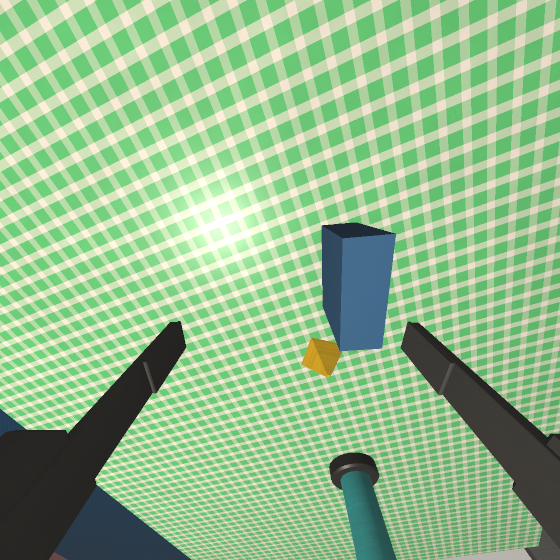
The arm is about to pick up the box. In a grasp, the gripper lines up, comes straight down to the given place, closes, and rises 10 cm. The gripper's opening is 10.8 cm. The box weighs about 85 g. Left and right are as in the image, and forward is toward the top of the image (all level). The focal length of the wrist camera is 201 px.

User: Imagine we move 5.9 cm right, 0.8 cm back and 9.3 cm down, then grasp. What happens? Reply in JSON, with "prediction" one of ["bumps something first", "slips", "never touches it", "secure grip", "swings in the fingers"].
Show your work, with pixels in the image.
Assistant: Open fingertips: [293, 279] and [409, 279]
Their height above the table: 5.8 cm
Way in: clear.
The fingers overlap it by 2.7 cm from their tips.
Width at the pads: 4.0 cm
Once gripped, the pads press on it head-on.
Weight: about 85 g
Center of mass: [348, 280], 0.7 cm horizontally from the middle of where it's gripped
The pads can hold that.
Answer: {"prediction": "secure grip"}
